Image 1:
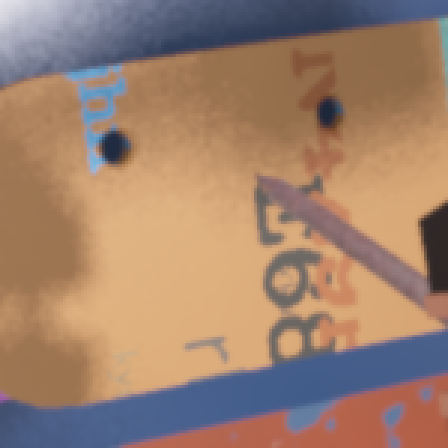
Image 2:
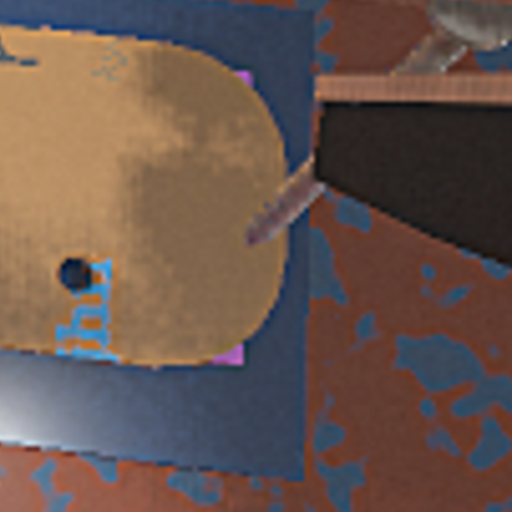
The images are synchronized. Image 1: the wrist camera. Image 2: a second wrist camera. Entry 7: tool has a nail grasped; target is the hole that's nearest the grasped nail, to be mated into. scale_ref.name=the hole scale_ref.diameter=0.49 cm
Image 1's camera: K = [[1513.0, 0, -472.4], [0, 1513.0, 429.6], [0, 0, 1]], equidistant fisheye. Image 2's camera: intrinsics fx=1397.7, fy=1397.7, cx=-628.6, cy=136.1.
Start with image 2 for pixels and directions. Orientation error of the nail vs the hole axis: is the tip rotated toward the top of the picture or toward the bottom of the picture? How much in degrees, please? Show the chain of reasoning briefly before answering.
Tip at (245, 245)
30 mm back along its center line: (379, 110)
If it were straight, that would be at (440, 213)
The difference has a component of 113.6 px toward the top of the picture
At about 11.2 px/mm, that's 113.6 / 11.2 = 10.1 mm
Its back end leans asin(10.1 / 30) = 20° that way, so its tip points toward the bottom of the picture
=> down, 20°
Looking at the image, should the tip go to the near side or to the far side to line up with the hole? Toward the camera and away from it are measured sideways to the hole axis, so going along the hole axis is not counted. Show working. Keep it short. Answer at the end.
Image 2: tip at (245, 245), hole at (78, 274)
Image 1: tip at (255, 176), hole at (117, 148)
Let g be the gap along the axis, d the offset away from image 2's camera, and s the offset downward in image 2
s ≈ -0.2 mm
In image 2 it looks 16.9 mm out along the axis: 0.42 g + 0.91 d = 16.9
In image 1 it looks 16.2 mm out along the axis: 0.38 g - 0.75 d - 0.54 s = 16.2
Solving: g = 41.3 mm, d = -0.5 mm
=> far side
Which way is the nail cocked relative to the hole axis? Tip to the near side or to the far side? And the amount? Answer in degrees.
far side, 3°
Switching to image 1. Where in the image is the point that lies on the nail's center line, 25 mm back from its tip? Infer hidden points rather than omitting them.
(394, 271)
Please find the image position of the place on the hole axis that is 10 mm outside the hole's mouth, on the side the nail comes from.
(144, 154)
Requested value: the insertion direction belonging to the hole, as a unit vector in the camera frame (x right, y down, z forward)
[0.01, -0.25, 0.97]
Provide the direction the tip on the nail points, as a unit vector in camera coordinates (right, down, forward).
[-0.19, -0.50, 0.84]
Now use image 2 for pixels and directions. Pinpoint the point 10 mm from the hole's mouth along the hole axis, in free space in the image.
(113, 268)
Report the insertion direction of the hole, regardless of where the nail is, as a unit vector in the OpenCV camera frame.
[0.03, 0.17, 0.98]
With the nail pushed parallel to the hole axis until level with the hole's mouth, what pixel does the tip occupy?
(73, 273)
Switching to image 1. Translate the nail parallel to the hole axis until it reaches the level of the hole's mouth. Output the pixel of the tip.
(121, 148)
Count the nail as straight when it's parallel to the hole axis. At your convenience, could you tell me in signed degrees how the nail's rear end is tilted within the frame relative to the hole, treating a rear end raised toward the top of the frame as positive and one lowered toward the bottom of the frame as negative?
-14°
